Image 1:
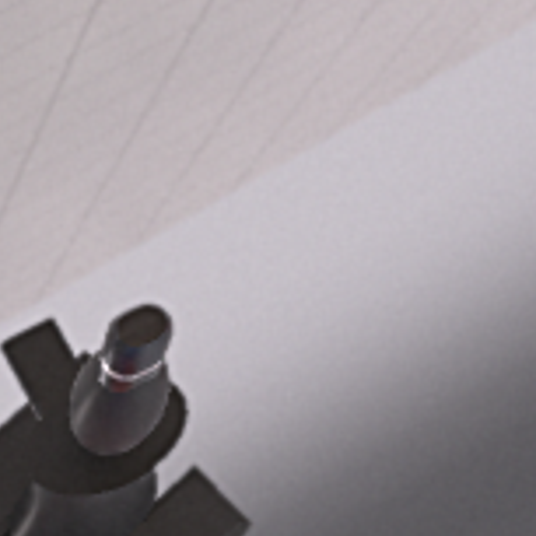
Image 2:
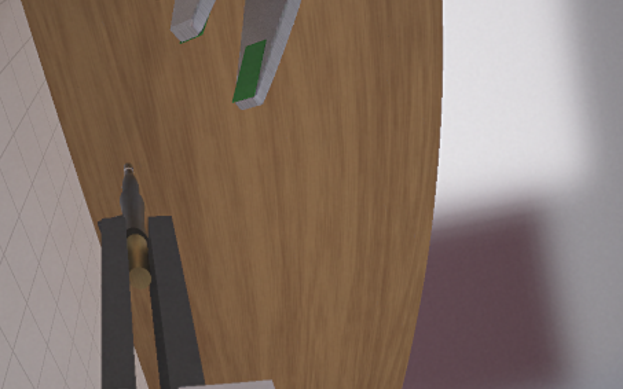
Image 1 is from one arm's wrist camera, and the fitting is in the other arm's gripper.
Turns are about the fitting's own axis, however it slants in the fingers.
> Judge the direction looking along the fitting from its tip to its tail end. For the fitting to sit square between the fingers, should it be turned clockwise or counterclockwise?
counterclockwise
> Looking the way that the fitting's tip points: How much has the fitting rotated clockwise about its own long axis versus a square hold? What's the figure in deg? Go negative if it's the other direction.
-15.0
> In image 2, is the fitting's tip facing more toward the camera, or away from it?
away
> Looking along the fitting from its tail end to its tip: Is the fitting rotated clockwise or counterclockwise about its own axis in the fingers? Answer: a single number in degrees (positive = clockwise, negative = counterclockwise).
-15.0
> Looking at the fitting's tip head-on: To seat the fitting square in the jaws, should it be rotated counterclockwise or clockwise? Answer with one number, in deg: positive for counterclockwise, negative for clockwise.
15.0
